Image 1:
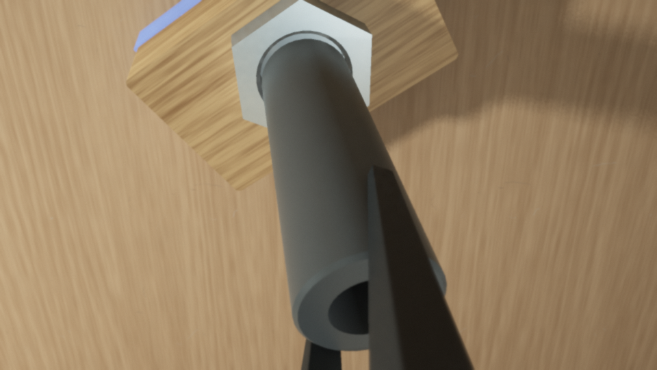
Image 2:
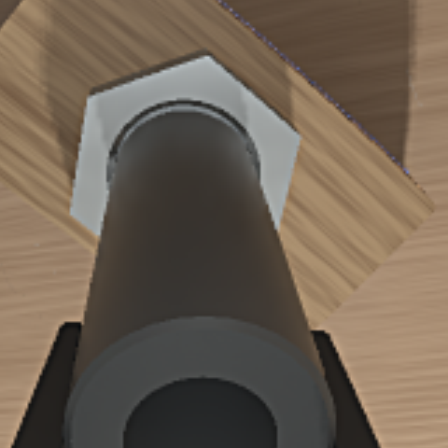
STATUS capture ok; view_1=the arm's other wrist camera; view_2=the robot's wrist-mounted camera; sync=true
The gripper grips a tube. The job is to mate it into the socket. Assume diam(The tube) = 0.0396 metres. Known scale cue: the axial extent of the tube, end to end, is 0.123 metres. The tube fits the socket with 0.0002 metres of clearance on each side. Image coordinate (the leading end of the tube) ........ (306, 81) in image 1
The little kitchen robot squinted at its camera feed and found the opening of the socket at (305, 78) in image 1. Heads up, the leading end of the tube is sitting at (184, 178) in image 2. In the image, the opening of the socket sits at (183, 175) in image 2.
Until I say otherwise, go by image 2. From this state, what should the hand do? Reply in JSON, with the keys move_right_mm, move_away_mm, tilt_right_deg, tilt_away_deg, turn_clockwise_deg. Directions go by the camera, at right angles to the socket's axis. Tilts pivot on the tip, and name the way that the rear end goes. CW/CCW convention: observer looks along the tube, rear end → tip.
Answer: {"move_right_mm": 0.0, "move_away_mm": 0.0, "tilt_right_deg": 0, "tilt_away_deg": 0, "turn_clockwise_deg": 0}
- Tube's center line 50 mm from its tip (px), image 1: (324, 144)
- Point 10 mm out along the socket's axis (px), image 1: (308, 88)
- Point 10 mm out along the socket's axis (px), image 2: (184, 186)
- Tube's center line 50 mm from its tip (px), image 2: (188, 246)
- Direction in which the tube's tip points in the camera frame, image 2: [0.01, -0.40, 0.91]
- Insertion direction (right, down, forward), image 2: [0.01, -0.40, 0.91]
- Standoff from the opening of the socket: 3.4 mm
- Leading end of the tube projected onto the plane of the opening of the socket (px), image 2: (183, 175)
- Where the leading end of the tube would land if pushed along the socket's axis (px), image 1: (305, 78)
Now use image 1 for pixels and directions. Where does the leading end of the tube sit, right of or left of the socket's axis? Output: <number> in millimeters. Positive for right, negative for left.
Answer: 0.0
